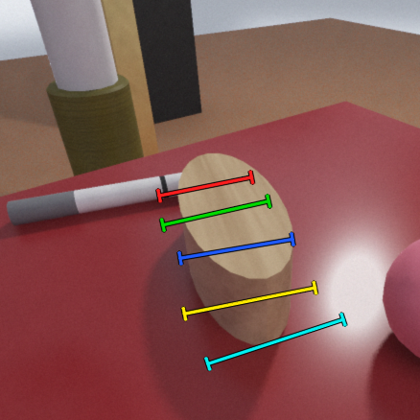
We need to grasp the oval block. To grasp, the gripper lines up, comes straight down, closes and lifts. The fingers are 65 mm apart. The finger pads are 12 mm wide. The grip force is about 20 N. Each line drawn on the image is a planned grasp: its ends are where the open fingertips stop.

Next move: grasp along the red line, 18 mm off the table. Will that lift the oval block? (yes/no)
no
